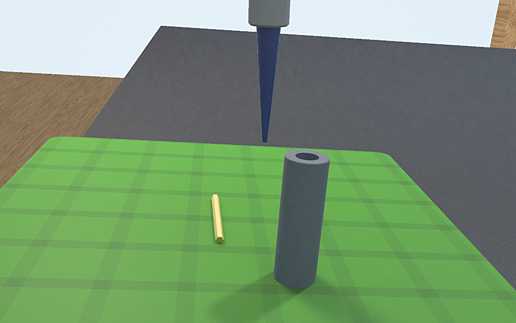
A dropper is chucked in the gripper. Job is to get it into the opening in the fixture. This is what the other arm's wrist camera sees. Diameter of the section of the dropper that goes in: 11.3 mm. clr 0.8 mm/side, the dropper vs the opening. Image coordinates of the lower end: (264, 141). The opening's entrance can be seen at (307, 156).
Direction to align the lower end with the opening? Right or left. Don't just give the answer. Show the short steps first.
Lower end at (264, 141), opening at (307, 156)
Gap along the axis ≈ 13.8 mm
Pushed straight in, it lands at (262, 168)
Its miss has a component of 43.4 px left
Scale that way ≈ 1.96 px/mm
Offset = 43.4 / 1.96 = 22.1 mm
Answer: right
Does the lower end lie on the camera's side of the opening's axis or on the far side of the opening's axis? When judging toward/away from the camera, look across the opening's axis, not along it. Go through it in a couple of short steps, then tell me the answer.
Lower end at (264, 141), opening at (307, 156)
Gap along the axis ≈ 13.8 mm
Pushed straight in, it lands at (262, 168)
Its miss has a component of 16.6 px towards the camera
Scale that way ≈ 0.61 px/mm
Offset = 16.6 / 0.61 = 27.2 mm
Answer: camera's side
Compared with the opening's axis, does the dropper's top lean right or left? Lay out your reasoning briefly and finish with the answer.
Lower end at (264, 141)
50 mm back along its center line: (268, 36)
If it were straight, that would be at (273, 36)
The difference has a component of 4.8 px left
At about 2.2 px/mm, that's 4.8 / 2.2 = 2.2 mm
Its top leans asin(2.2 / 50) = 3° that way, so its lower end points right
Answer: left
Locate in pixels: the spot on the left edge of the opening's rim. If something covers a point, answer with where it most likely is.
(295, 155)
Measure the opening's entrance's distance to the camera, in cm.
30.4 cm
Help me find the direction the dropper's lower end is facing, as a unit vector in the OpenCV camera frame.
[-0.03, 0.94, 0.33]
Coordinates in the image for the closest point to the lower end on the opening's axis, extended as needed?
(309, 131)
